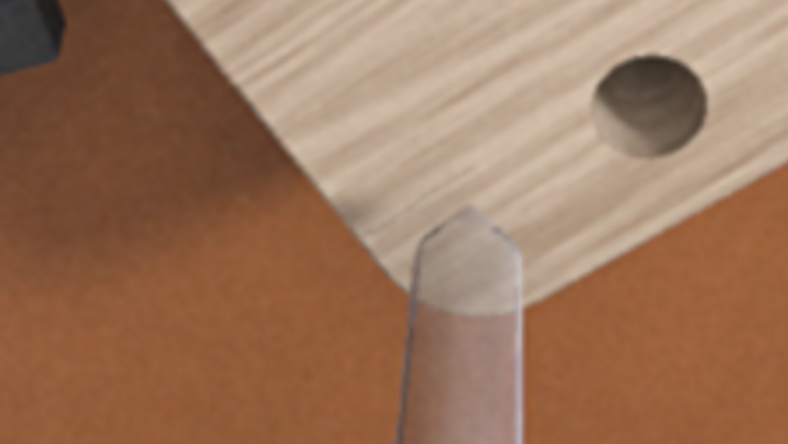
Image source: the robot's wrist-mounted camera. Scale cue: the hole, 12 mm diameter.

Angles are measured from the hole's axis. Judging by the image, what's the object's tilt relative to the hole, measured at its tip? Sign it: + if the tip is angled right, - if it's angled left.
2.7°
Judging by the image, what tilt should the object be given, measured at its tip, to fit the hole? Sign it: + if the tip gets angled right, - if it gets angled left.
-2.7°
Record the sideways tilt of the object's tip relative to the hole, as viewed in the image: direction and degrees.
Right, 2.7°
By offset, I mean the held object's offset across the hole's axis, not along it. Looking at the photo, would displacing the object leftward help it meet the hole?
No
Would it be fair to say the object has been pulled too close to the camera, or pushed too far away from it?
pushed
